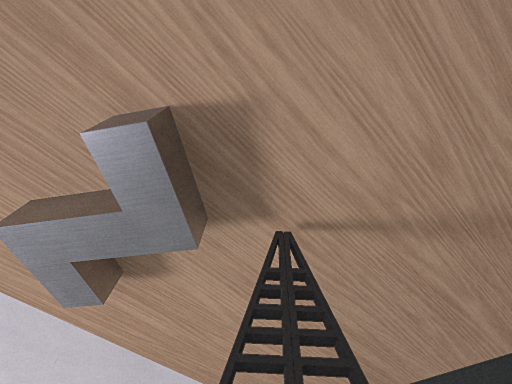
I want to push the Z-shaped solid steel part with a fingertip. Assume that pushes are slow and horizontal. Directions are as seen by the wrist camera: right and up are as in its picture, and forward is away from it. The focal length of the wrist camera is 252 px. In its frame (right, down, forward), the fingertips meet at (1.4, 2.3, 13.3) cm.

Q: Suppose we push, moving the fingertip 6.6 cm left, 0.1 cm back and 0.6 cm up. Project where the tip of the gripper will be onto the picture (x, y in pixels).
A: (158, 223)

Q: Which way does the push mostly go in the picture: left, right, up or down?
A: left

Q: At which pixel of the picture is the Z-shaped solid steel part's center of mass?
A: (108, 222)

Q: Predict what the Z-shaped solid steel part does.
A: It slides along with almost no turn.

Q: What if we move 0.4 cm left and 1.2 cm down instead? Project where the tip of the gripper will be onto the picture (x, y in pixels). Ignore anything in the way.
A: (275, 257)
